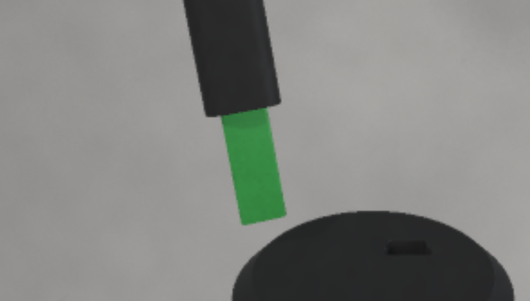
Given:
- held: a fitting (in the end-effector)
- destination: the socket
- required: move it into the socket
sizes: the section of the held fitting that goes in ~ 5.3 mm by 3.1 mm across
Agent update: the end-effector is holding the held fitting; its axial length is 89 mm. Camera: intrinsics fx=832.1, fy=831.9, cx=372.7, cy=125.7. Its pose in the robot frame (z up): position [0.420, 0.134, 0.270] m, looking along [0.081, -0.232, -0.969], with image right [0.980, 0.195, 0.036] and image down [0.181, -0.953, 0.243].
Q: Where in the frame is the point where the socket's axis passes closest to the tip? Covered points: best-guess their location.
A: x=408, y=213
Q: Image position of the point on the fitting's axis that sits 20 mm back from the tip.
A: x=231, y=47
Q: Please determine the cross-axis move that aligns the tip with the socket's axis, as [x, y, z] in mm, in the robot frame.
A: [16.5, 3.5, -0.5]
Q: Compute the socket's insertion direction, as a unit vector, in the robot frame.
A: [0.20, -0.97, -0.15]
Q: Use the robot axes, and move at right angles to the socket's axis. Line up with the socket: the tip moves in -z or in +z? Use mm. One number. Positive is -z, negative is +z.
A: 0.5
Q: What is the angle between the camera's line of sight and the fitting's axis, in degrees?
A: 74°
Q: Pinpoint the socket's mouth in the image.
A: x=407, y=247
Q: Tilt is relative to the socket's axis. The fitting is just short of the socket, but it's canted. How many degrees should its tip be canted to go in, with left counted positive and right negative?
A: +8°
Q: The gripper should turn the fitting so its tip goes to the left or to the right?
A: So the tip goes to the left.
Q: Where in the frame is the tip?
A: x=263, y=218
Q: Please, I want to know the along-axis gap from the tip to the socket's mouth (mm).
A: 4.6 mm
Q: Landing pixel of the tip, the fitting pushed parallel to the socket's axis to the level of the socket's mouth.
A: x=265, y=251
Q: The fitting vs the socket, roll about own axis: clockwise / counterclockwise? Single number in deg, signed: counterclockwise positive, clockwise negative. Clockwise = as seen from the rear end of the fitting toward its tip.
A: 14
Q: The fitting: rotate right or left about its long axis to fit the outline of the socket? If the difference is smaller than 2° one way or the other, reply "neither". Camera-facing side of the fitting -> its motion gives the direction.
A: Left
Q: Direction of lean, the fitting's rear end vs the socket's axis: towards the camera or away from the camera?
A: Away
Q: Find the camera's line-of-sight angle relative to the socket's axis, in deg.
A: 59°
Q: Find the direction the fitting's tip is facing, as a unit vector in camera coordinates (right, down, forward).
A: [0.15, 0.97, 0.19]
